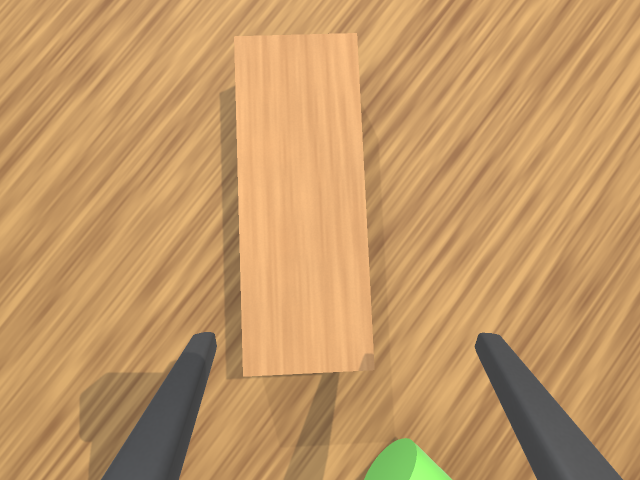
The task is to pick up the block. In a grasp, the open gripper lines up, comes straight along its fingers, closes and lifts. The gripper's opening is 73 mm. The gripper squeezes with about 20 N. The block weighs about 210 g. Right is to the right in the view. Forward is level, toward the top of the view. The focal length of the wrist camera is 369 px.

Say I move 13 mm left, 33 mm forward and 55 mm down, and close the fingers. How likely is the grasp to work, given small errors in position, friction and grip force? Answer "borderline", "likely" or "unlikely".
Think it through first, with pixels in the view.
Open fingertips: (220, 236) and (388, 237)
Their height above the table: 45 mm
Way in: clear.
Between the pads: nothing. They close 4 mm short of it.
Answer: unlikely
